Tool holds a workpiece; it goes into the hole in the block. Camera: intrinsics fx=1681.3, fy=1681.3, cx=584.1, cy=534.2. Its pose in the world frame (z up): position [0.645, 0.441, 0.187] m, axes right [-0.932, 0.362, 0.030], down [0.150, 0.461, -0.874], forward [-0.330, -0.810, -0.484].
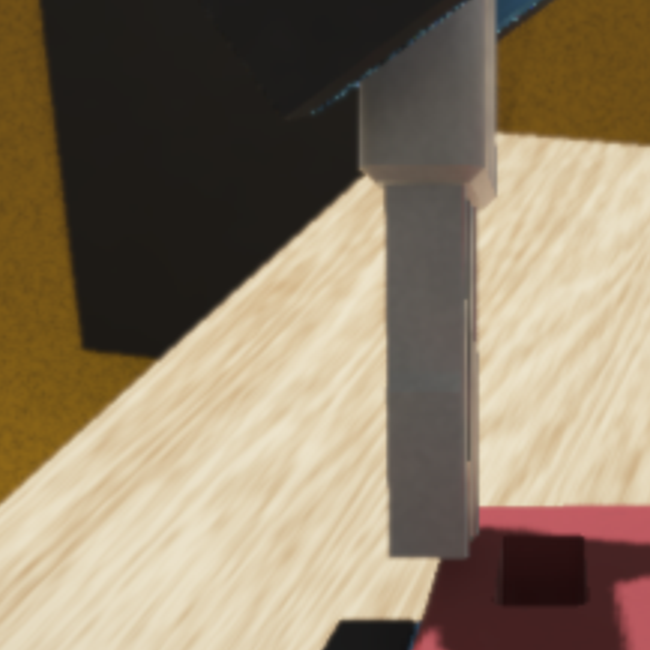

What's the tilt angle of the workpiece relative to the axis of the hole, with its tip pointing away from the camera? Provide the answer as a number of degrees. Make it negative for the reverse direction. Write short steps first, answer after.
If it were straight, the workpiece would be seen about 76° from end-on
It's seen about 84° from end-on
Its rear end leans 84 - 76 = 8° away from the camera, so its tip points towards the camera
Answer: -8
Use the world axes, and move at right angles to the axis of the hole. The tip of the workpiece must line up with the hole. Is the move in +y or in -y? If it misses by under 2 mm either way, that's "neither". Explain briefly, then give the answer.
Move right ≈ 8.0 mm, along [-0.95, 0.31, 0.02]
Move away from the camera ≈ -0.6 mm, along [-0.30, -0.91, -0.27]
y: 8.0 × 0.31 + -0.6 × -0.91 = 3.0 mm
Answer: +y
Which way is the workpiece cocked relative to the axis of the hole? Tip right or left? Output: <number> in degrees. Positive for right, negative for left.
0
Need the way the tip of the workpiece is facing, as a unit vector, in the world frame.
[0.12, 0.38, -0.92]
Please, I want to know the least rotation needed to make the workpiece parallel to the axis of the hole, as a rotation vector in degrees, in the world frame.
[-7, 3, 0]
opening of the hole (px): (542, 567)
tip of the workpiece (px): (437, 544)
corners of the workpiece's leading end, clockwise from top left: (411, 532), (480, 532), (467, 558), (387, 558)
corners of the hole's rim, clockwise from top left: (503, 534), (585, 533), (588, 606), (492, 606)
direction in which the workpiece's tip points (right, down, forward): [0.00, 0.99, 0.10]
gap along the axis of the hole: 1.8 mm
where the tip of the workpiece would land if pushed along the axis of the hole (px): (437, 567)
